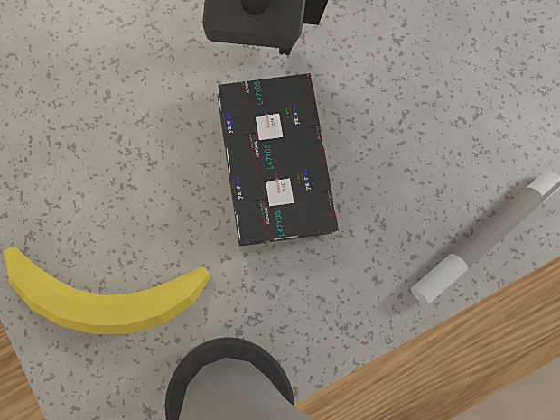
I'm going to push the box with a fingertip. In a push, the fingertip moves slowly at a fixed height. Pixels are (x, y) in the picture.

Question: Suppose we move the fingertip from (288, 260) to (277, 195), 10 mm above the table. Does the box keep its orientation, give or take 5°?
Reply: Yes

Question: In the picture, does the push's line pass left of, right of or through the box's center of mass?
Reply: Through it

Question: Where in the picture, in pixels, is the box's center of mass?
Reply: (274, 160)
